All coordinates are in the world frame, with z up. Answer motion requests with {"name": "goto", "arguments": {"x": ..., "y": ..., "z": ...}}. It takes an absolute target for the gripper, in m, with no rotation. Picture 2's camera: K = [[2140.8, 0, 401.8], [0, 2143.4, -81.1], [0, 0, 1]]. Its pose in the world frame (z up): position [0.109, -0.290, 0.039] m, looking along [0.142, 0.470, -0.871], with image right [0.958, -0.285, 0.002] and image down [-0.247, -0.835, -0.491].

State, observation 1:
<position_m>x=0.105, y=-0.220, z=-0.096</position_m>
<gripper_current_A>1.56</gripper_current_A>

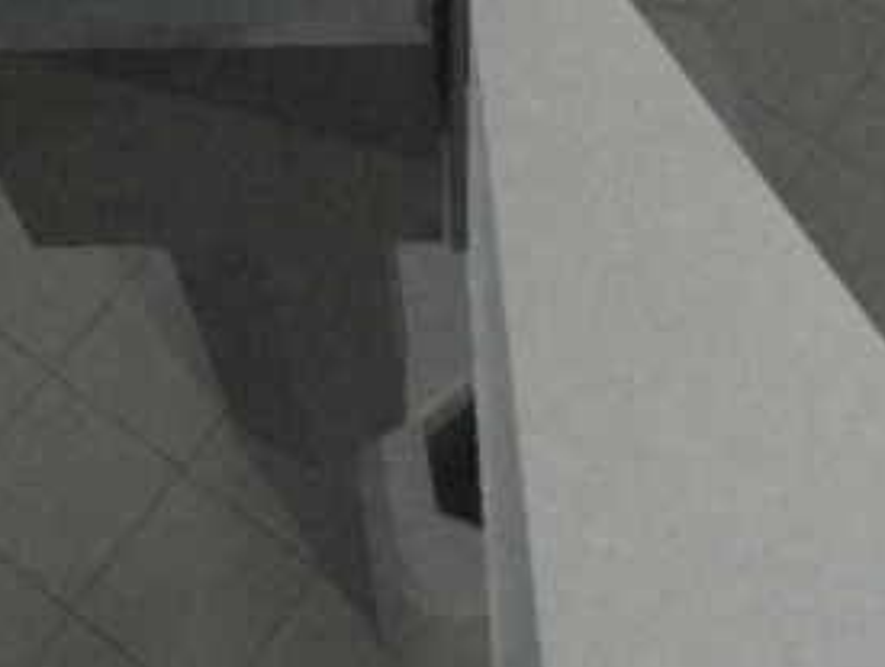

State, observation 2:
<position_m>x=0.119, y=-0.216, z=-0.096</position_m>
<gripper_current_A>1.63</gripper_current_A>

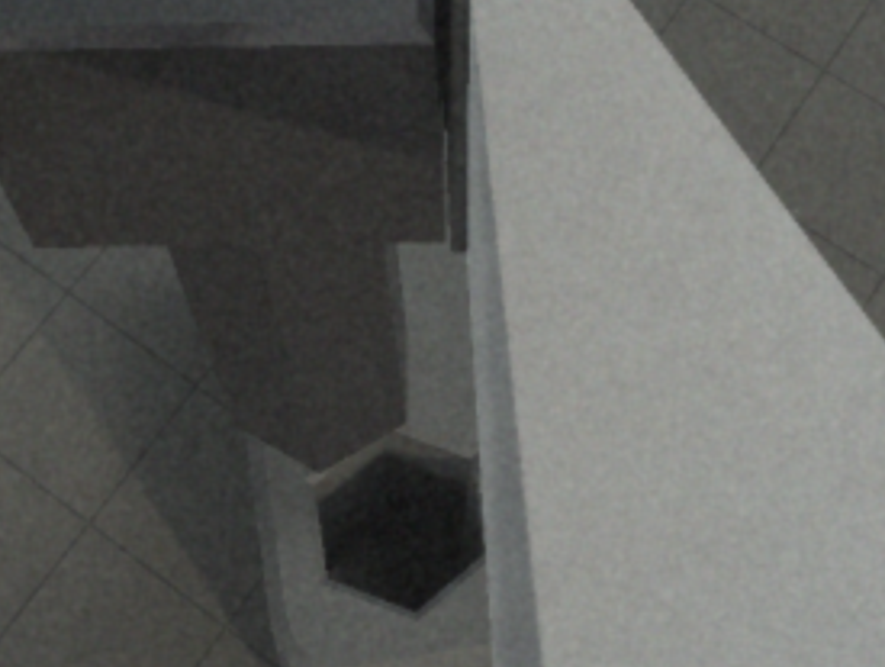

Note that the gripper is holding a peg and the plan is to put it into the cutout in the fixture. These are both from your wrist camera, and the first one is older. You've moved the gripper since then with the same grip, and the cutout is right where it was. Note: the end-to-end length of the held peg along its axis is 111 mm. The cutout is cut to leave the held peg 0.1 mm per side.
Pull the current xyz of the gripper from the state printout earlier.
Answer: x=0.119, y=-0.216, z=-0.096

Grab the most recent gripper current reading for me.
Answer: 1.63 A

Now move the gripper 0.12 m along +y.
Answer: {"name": "goto", "arguments": {"x": 0.119, "y": -0.096, "z": -0.096}}

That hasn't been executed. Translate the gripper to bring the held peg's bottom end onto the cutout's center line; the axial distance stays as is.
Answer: {"name": "goto", "arguments": {"x": 0.124, "y": -0.227, "z": -0.096}}
